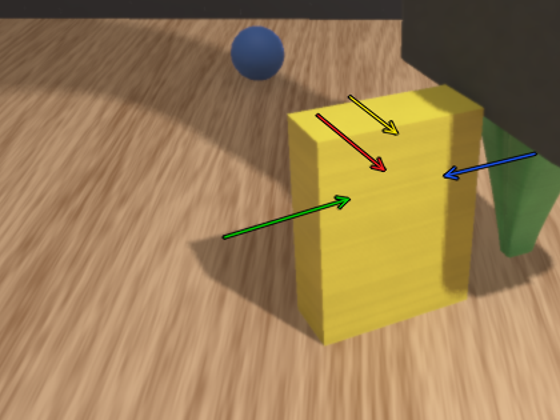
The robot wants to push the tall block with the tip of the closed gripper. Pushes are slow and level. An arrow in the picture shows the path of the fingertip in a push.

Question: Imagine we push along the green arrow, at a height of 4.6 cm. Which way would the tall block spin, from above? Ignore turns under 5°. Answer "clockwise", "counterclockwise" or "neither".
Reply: neither
